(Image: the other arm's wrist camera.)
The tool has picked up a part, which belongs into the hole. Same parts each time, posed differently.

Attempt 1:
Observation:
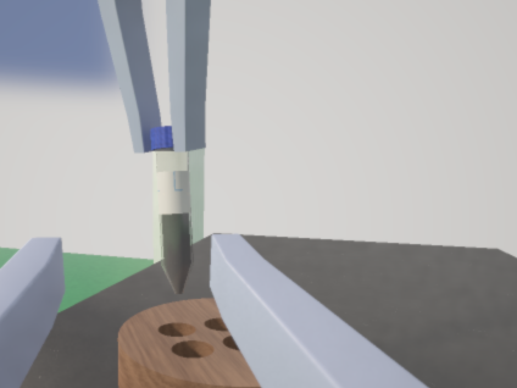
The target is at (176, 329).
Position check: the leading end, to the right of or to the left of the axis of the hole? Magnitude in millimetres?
1.2 mm right

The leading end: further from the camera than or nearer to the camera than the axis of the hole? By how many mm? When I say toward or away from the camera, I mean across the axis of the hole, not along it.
1.7 mm further
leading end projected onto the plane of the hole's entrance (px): (178, 328)

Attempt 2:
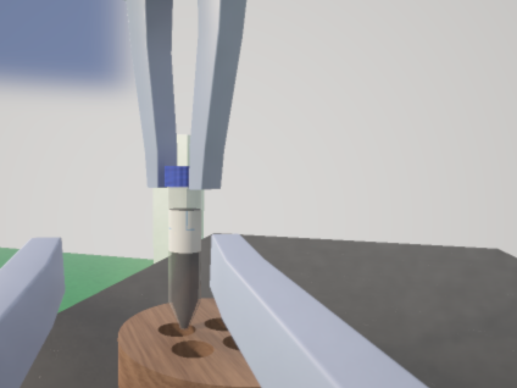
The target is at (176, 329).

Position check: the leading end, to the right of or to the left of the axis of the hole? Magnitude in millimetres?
4.5 mm right

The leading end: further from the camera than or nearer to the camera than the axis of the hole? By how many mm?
0.9 mm further
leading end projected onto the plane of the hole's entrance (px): (184, 328)

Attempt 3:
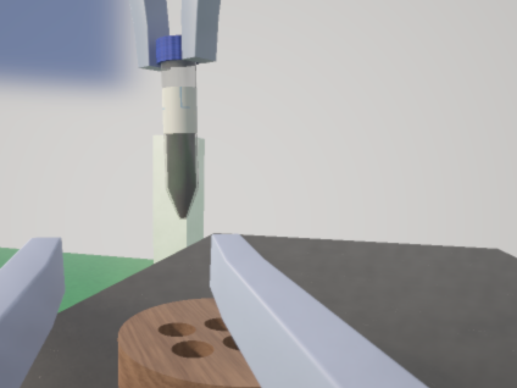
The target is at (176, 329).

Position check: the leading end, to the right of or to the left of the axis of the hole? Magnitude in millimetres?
3.2 mm right

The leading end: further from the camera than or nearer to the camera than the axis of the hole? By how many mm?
1.5 mm nearer
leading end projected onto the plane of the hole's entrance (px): (182, 330)

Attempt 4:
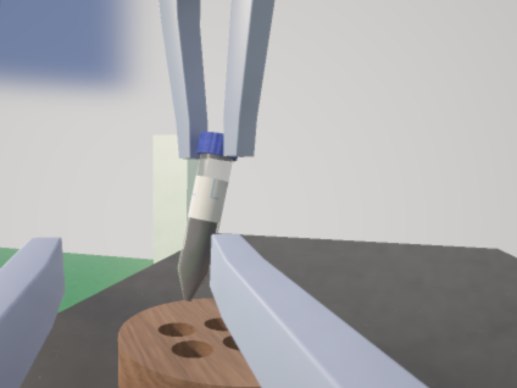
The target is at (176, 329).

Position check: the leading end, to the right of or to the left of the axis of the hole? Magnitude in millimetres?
6.2 mm right

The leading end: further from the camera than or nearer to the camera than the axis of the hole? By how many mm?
3.5 mm nearer
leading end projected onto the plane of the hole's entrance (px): (187, 331)

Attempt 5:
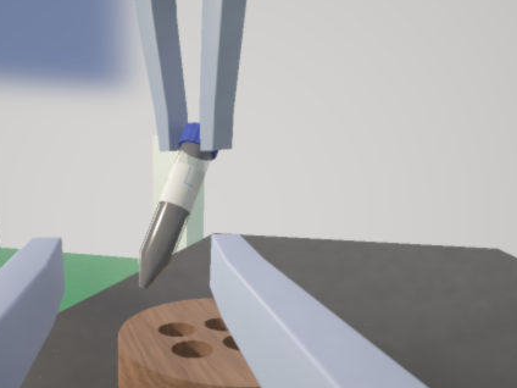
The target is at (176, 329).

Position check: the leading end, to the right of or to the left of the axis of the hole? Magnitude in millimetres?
18.7 mm left

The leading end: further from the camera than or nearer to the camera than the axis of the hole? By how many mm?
19.6 mm nearer
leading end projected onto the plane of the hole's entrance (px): (143, 343)

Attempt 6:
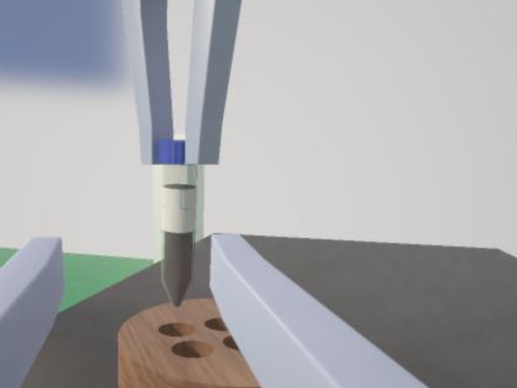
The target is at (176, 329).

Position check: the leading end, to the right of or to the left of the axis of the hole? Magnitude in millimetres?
0.1 mm left

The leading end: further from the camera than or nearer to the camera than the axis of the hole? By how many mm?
0.1 mm further
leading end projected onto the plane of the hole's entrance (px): (176, 329)

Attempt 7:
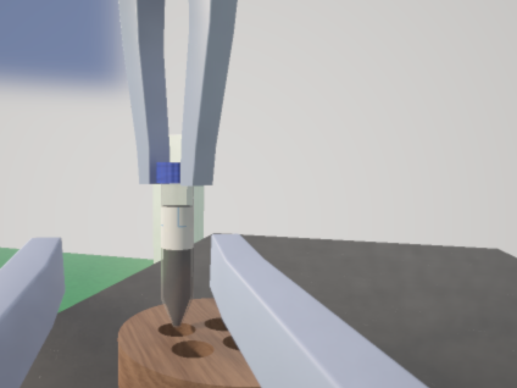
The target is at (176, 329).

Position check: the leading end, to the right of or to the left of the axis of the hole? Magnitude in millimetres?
0.0 mm

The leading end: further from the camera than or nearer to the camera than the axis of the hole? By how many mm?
0.0 mm
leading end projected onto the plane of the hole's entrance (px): (176, 329)

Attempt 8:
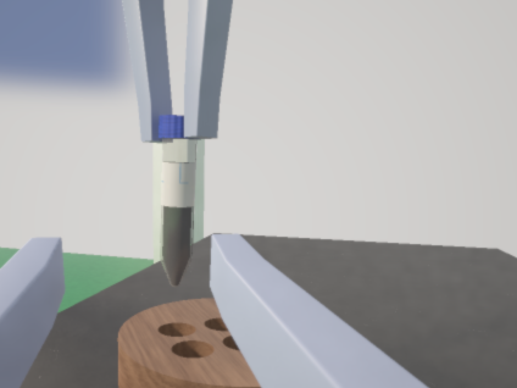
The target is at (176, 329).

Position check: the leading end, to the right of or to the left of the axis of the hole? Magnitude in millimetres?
1.1 mm left

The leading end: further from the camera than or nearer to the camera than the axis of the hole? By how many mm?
1.1 mm nearer
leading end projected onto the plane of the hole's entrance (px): (175, 330)
